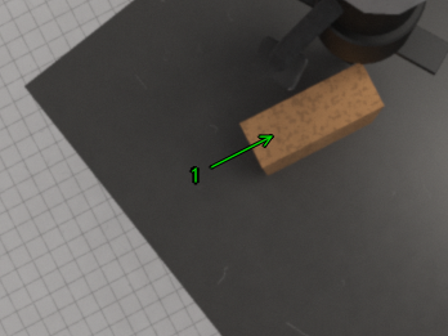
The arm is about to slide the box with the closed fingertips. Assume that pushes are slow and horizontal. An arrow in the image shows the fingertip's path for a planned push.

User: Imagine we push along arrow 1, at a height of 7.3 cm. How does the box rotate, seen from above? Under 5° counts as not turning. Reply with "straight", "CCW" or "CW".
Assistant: straight
